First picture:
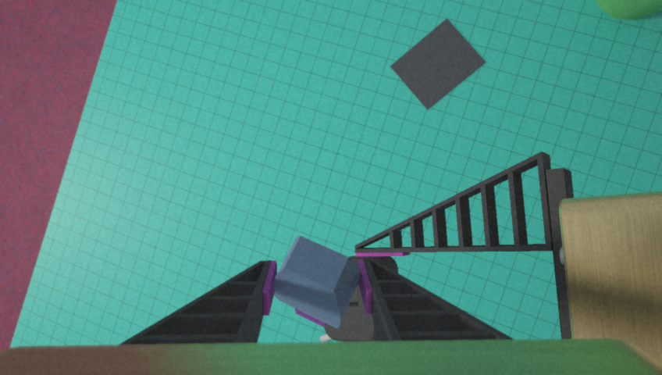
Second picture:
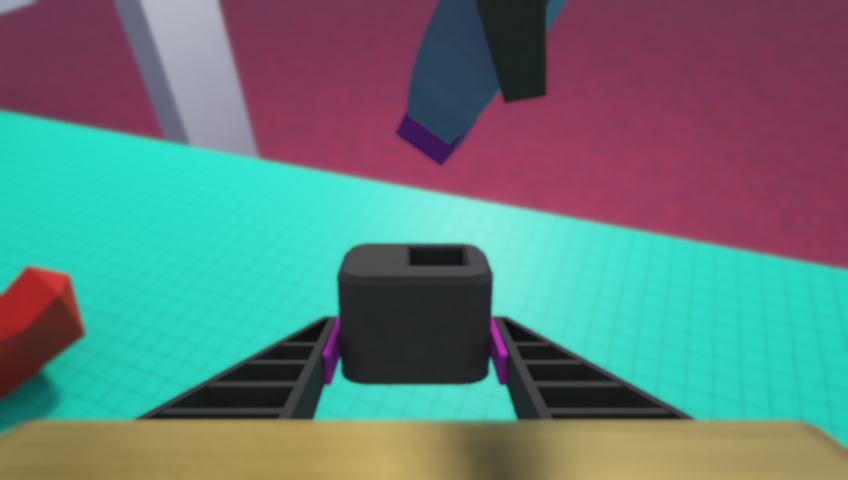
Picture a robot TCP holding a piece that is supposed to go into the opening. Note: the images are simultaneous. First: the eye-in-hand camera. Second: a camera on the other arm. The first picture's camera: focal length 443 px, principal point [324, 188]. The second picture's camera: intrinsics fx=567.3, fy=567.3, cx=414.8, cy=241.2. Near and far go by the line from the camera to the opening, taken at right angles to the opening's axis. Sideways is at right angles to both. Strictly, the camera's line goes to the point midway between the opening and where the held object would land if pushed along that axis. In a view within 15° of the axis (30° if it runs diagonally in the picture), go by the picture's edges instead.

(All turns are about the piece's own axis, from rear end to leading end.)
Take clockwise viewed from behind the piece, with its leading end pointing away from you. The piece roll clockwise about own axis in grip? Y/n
yes

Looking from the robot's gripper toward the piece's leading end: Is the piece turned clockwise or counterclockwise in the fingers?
clockwise
